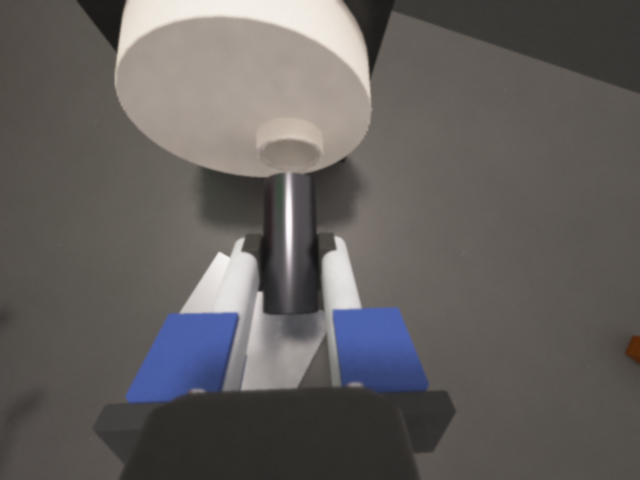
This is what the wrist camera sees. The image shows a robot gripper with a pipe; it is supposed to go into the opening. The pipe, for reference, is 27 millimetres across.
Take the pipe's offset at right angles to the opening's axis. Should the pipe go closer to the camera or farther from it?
Closer

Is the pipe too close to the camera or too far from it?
Too far

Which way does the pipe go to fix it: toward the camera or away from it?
Toward the camera, 2.2 mm.
